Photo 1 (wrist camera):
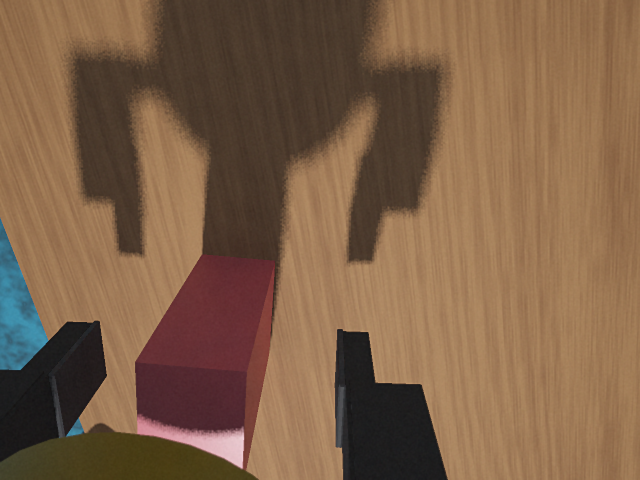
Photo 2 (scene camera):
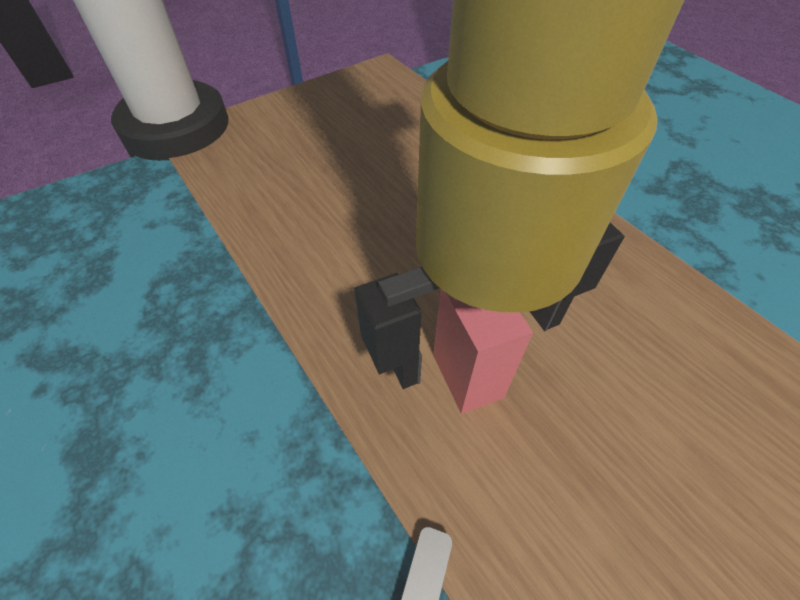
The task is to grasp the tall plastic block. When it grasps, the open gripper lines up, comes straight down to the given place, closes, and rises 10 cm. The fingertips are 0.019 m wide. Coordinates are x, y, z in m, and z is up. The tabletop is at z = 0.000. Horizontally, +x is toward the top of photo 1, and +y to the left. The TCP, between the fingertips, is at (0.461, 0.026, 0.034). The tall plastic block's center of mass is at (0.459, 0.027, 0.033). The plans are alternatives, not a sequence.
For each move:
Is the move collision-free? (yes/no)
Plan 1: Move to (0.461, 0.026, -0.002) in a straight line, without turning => no
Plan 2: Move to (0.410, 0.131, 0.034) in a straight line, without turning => no
